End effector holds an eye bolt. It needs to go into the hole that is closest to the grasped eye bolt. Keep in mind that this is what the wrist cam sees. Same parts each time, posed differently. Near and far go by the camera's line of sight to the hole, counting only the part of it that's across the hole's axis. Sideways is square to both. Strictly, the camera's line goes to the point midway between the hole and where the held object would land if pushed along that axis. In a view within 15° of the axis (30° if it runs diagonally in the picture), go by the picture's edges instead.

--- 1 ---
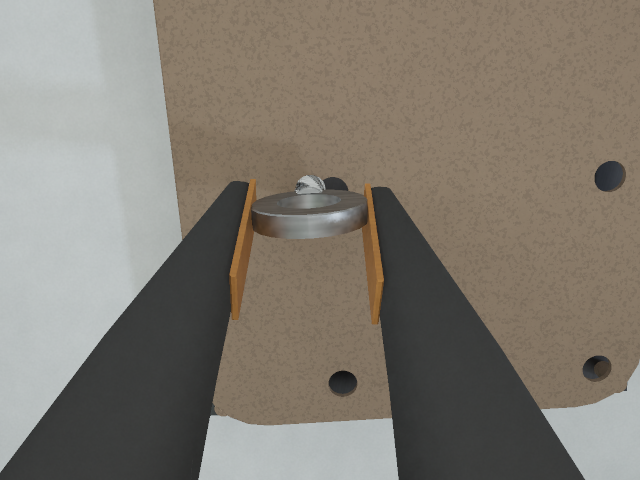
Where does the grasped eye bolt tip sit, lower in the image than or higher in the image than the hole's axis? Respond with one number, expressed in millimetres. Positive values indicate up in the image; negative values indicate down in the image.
1
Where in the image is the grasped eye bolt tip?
[310, 189]
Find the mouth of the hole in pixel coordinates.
[332, 192]
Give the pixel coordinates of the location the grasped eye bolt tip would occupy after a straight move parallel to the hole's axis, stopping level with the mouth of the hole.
[310, 189]
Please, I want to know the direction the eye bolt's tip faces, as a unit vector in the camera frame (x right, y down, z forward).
[-0.02, -0.25, 0.97]

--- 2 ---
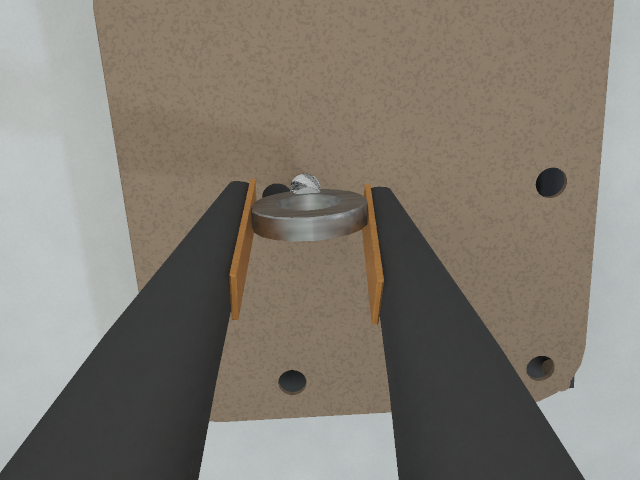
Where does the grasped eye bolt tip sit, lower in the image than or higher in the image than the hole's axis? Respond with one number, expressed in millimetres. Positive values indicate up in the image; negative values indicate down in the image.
3
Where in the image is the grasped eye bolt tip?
[305, 188]
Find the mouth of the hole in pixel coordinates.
[277, 198]
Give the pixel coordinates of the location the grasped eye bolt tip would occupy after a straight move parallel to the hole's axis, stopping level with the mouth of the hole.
[305, 186]
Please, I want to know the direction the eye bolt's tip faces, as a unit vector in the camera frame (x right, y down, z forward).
[-0.07, -0.27, 0.96]

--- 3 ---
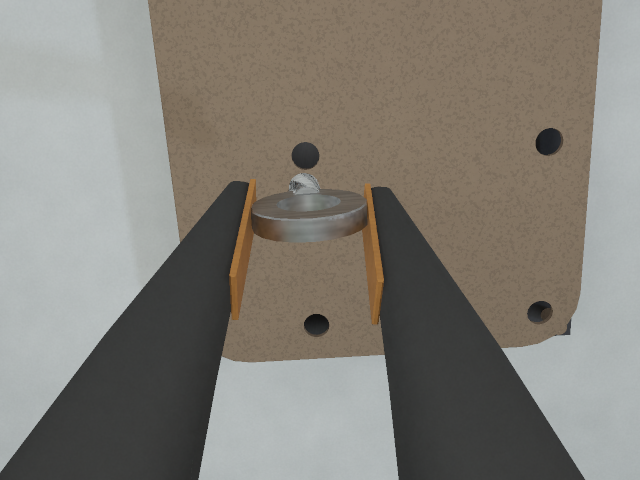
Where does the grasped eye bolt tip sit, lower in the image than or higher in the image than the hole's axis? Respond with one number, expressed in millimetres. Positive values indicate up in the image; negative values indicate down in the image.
-4
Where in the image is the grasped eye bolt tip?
[303, 187]
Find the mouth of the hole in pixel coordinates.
[305, 156]
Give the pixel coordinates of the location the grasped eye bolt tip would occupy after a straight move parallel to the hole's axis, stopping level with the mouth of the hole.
[305, 169]
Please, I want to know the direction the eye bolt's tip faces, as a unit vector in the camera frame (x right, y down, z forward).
[-0.08, -0.28, 0.96]

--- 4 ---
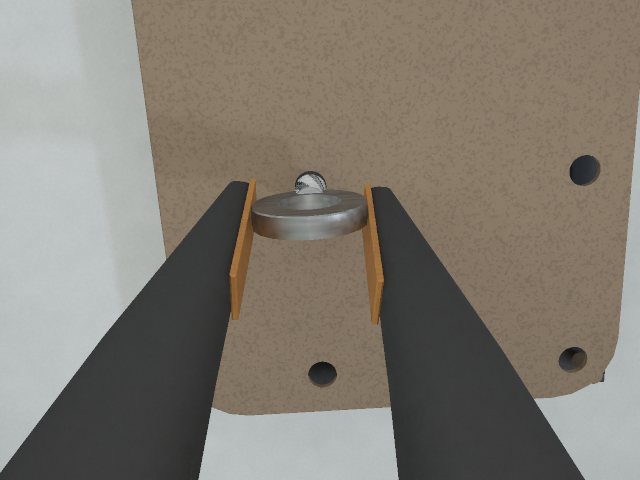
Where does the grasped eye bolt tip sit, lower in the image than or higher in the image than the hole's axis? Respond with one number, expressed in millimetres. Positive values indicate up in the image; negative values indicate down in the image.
0
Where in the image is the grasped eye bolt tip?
[310, 188]
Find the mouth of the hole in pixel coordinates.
[310, 186]
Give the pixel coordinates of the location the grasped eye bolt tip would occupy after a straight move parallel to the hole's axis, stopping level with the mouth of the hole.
[310, 186]
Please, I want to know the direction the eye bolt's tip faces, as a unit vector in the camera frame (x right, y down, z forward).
[-0.02, -0.26, 0.96]

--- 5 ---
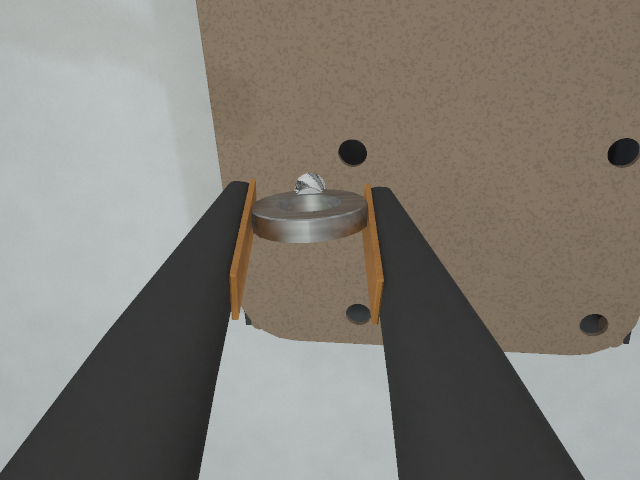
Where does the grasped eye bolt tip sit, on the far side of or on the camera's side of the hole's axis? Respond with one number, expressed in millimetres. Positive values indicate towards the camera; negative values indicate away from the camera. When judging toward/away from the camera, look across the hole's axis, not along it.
-6
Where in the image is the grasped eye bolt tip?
[310, 187]
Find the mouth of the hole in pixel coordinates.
[352, 153]
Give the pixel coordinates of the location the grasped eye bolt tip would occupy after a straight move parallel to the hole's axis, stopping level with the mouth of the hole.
[322, 160]
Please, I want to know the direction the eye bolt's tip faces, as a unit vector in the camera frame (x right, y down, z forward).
[-0.02, -0.29, 0.96]

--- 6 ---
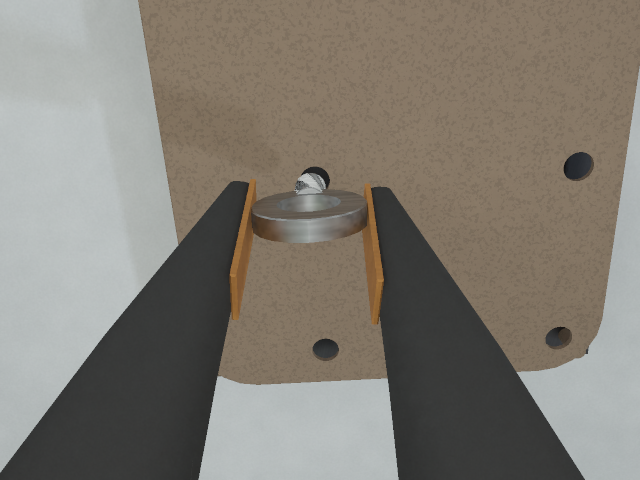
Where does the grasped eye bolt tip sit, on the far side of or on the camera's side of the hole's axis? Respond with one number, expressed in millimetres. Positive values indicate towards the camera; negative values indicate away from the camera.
2
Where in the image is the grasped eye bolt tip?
[310, 187]
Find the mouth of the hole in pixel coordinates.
[314, 181]
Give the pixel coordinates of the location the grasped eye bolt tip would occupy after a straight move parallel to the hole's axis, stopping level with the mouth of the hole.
[310, 175]
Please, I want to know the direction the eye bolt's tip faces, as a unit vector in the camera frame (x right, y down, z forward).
[-0.02, -0.29, 0.96]

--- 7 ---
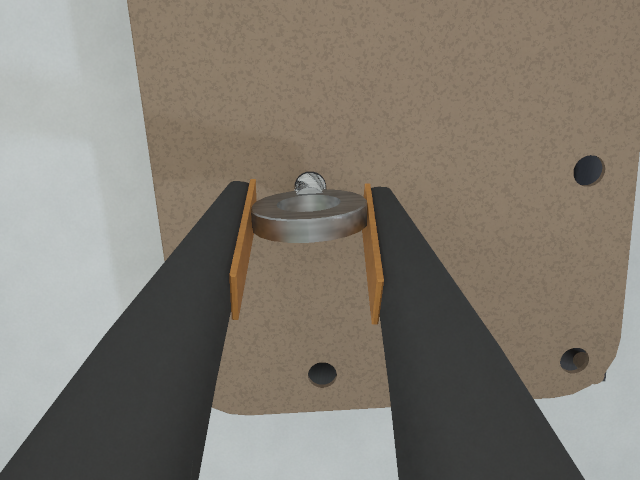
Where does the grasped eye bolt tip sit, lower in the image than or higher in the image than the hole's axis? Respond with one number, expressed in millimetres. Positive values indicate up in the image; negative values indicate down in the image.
0
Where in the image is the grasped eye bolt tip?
[310, 187]
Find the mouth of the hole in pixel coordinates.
[310, 187]
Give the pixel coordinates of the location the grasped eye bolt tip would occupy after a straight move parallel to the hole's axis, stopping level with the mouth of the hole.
[310, 187]
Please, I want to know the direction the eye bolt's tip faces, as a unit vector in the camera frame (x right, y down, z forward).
[-0.02, -0.29, 0.96]

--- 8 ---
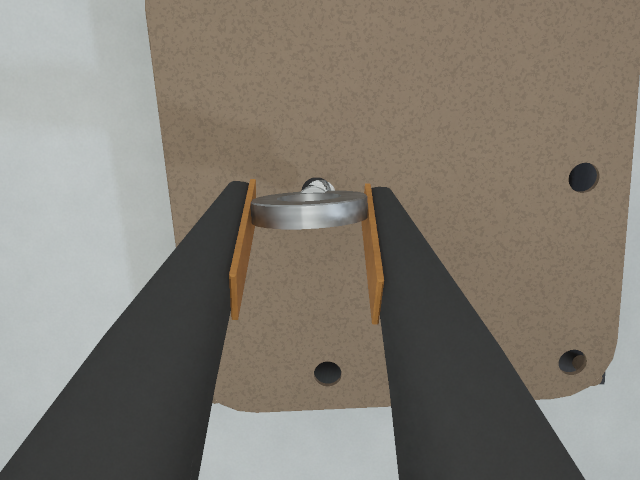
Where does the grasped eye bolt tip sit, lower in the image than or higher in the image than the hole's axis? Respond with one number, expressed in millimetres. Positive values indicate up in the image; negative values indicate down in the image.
1
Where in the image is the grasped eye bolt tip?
[320, 194]
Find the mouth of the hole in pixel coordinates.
[316, 192]
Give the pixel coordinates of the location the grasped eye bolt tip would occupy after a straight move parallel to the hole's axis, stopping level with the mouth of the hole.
[321, 188]
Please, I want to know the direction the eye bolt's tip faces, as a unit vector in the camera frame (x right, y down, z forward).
[0.09, -0.16, 0.98]
